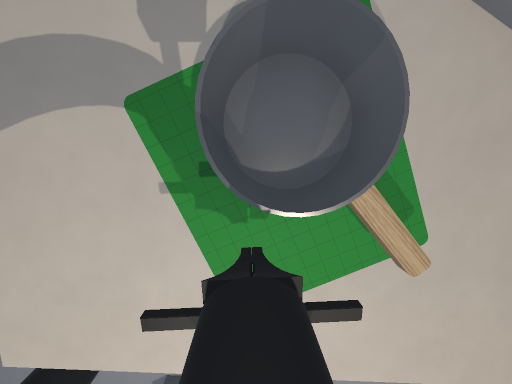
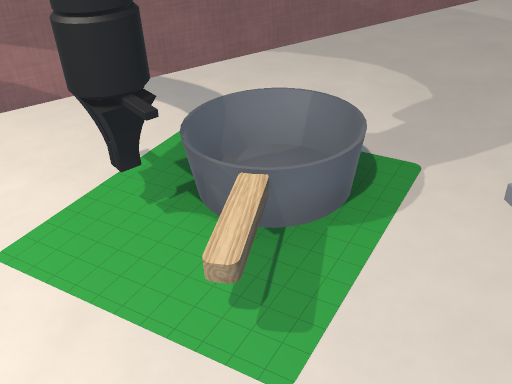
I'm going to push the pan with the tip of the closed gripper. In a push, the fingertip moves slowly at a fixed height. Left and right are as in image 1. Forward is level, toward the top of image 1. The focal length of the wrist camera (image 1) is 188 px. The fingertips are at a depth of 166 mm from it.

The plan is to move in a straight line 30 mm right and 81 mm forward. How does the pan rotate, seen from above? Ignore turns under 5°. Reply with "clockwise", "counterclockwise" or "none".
none
